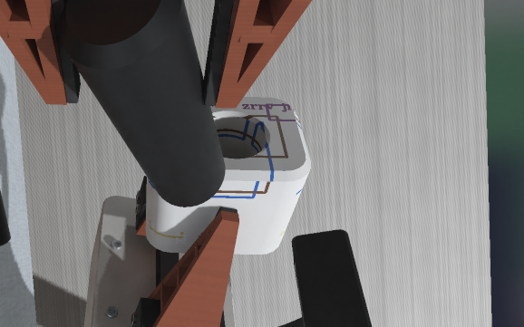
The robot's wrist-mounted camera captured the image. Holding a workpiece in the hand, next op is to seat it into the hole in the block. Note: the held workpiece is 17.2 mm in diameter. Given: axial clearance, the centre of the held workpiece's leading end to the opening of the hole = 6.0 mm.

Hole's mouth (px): (232, 133)
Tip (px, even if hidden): (190, 176)
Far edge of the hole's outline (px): (235, 113)
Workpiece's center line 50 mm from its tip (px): (124, 27)
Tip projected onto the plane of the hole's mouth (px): (187, 194)
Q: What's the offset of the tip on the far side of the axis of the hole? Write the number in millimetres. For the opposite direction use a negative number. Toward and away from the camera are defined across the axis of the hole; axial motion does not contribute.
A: -26
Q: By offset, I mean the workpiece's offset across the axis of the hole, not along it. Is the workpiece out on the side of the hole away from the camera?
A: No
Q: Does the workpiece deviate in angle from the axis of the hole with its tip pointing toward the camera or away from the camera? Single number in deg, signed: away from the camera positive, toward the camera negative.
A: 25.2
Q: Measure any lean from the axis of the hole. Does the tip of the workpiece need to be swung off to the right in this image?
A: No.
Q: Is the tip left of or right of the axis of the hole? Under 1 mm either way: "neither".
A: Left
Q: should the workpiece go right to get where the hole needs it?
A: yes
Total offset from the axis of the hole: 28 mm
